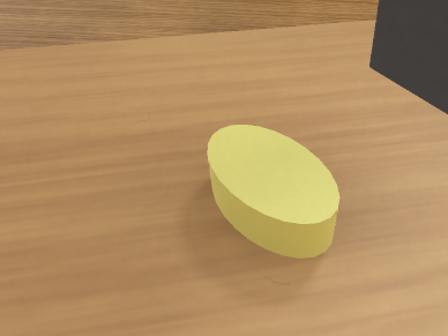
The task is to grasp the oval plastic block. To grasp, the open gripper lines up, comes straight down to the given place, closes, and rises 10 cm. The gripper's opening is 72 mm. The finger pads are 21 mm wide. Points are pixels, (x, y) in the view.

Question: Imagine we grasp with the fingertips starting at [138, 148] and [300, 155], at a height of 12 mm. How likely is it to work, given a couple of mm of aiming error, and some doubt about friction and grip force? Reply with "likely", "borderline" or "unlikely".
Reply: unlikely
